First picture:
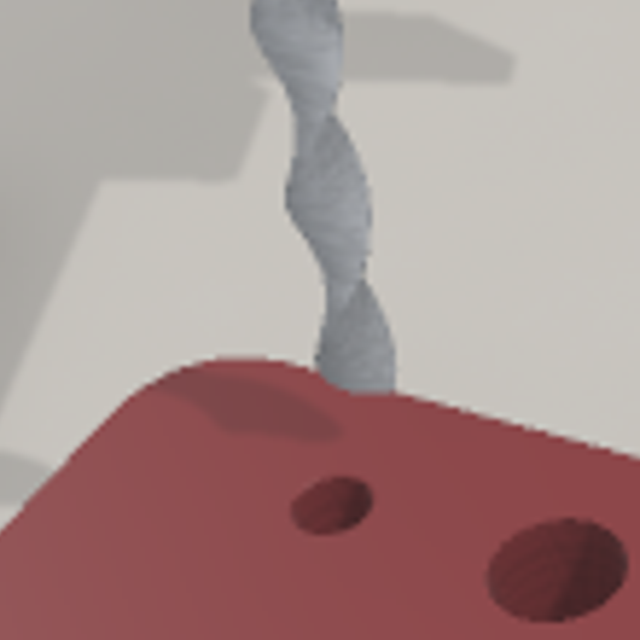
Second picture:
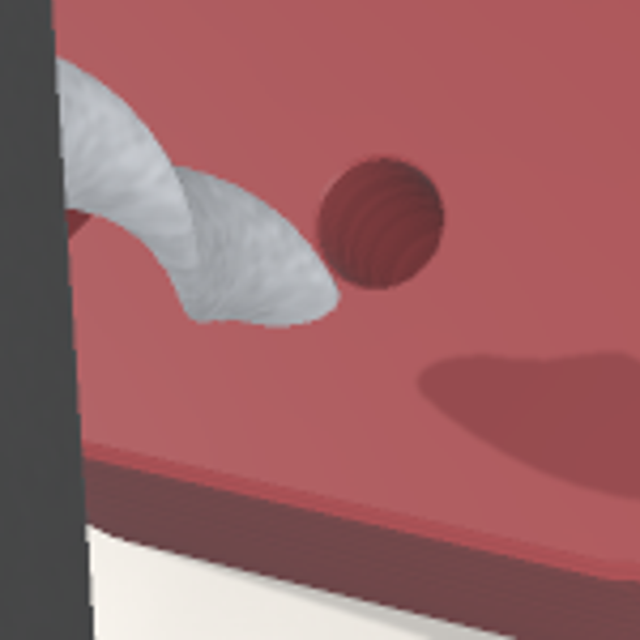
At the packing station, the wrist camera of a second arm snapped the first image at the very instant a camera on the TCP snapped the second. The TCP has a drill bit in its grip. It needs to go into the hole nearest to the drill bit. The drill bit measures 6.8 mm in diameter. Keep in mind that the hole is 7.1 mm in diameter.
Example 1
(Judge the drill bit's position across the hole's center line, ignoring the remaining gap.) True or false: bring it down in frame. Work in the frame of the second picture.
False

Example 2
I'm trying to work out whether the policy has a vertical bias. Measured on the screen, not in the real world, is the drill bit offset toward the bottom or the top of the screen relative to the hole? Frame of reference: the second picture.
Bottom

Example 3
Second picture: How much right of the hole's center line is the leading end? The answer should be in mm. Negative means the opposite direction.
-3

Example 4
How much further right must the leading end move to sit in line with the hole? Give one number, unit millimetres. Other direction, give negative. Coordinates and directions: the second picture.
3
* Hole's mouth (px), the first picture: x=332, y=504
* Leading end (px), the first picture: x=359, y=380
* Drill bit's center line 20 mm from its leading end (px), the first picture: x=327, y=198
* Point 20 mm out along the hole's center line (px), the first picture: x=279, y=332
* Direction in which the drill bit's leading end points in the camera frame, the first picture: [-0.02, 0.72, 0.70]
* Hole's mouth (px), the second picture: x=378, y=221
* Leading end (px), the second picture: x=279, y=296
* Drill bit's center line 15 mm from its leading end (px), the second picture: x=136, y=197
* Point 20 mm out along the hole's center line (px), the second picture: x=232, y=78
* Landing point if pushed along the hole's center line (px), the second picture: x=341, y=350
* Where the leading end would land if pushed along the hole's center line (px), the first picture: x=380, y=452
